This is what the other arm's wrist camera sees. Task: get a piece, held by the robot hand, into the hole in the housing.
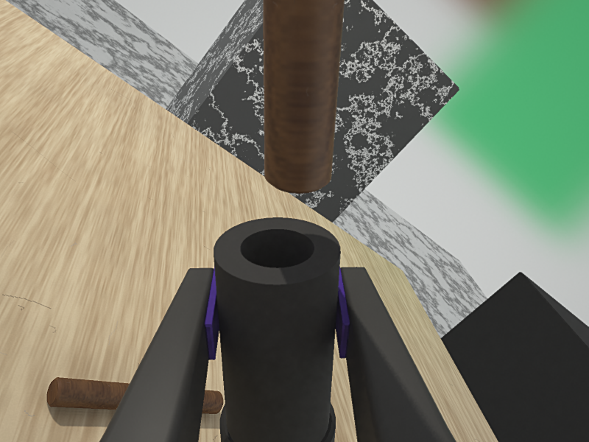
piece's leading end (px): (297, 180)
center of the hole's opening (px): (277, 247)
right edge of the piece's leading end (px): (325, 180)
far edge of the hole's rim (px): (278, 228)
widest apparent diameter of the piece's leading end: 56 px
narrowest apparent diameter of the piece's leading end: 26 px
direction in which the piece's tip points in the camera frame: [-0.03, 0.85, 0.53]
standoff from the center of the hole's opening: 10.7 mm
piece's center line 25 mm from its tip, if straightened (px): (300, 28)
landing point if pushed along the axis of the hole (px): (296, 232)
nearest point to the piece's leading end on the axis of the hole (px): (277, 192)

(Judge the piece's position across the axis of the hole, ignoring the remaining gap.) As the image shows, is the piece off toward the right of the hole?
Yes

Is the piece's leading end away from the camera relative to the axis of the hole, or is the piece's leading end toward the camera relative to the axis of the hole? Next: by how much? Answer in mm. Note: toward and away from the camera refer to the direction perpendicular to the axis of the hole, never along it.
away, 5.1 mm

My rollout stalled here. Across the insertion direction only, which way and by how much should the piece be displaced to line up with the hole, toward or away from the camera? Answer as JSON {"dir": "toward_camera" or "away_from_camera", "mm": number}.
{"dir": "toward_camera", "mm": 5.1}

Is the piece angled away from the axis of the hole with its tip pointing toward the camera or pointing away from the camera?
away

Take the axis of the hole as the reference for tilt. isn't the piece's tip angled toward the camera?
no
